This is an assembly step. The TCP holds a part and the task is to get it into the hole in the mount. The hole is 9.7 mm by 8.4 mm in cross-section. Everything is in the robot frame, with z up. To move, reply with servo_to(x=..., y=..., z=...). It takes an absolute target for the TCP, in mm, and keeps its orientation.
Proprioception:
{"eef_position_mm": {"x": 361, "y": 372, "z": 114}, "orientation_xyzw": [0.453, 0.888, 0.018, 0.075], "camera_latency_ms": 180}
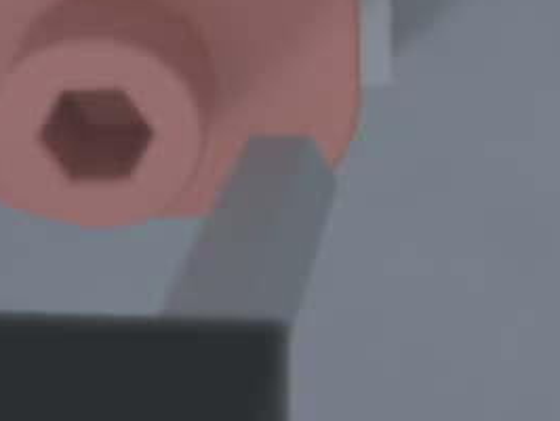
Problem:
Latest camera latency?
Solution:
180 ms
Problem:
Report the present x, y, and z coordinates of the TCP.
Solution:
{"x": 361, "y": 372, "z": 114}
